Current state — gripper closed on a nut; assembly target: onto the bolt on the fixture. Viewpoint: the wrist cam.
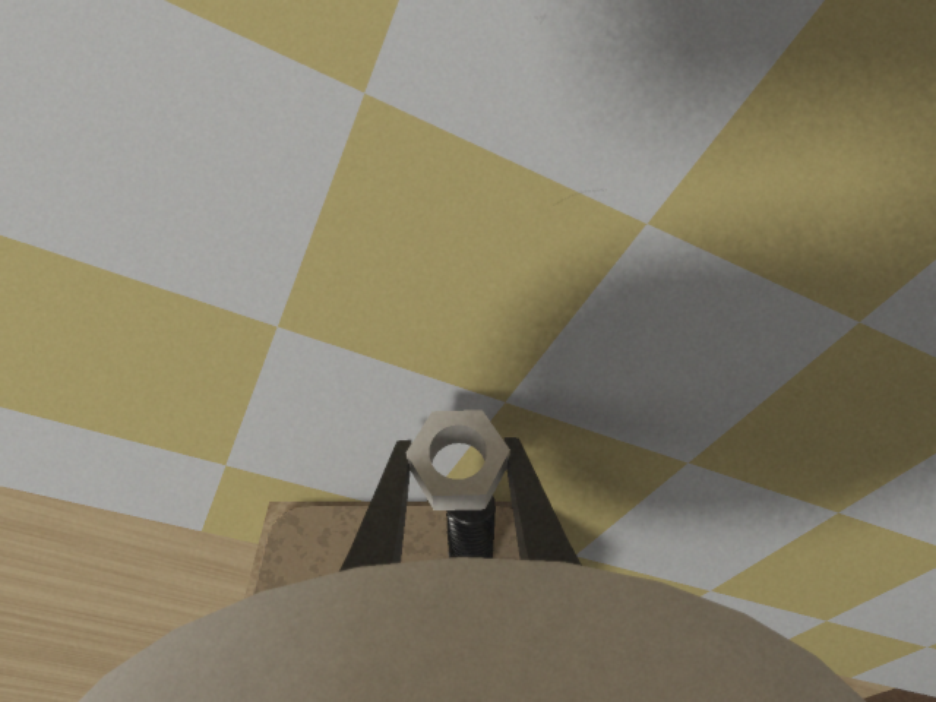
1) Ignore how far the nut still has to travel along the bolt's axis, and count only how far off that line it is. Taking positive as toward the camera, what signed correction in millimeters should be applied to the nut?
+2 mm
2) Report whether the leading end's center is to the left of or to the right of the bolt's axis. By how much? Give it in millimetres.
3 mm left
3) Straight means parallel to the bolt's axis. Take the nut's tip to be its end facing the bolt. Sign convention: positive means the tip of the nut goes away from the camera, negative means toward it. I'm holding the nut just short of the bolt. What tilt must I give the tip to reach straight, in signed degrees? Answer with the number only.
-15
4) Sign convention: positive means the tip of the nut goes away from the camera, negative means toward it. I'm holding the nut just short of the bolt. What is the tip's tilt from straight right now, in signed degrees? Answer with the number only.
15
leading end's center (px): (458, 468)
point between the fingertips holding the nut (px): (458, 444)
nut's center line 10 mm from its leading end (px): (458, 451)
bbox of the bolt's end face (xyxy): [446, 481, 495, 523]
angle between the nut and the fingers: 50°
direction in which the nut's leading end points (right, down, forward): [0.01, 0.51, 0.86]
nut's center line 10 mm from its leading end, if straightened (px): (458, 441)
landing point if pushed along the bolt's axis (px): (459, 494)
